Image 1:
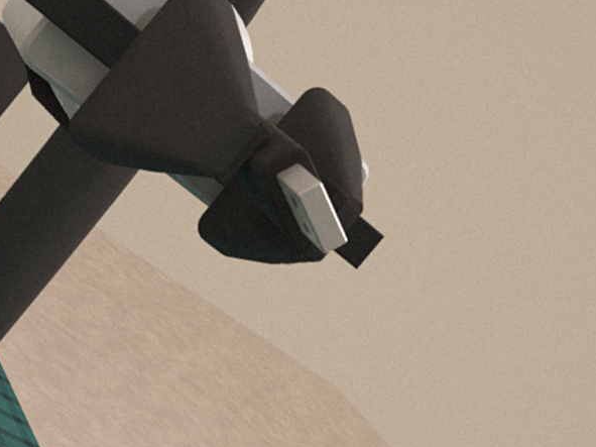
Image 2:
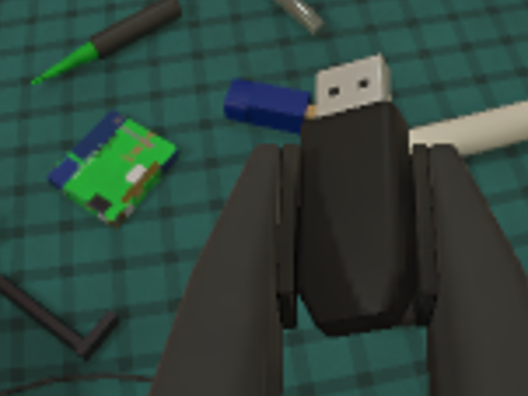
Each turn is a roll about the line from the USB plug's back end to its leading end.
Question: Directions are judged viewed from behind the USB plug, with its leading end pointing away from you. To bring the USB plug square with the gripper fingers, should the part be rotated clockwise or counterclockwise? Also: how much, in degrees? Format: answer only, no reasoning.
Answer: Clockwise, 23 deg
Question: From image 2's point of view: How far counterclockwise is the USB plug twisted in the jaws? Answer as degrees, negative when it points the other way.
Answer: 23
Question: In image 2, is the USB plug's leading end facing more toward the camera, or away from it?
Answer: Away
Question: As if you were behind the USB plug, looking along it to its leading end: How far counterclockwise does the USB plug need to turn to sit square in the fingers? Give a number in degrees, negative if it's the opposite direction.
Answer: -23
